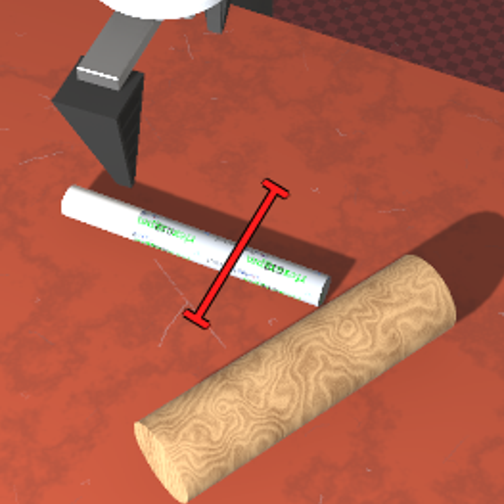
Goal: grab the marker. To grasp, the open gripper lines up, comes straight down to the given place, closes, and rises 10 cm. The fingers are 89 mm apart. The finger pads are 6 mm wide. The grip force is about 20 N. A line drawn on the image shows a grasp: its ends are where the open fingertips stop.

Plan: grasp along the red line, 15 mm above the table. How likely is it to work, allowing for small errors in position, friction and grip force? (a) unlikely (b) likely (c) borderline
a
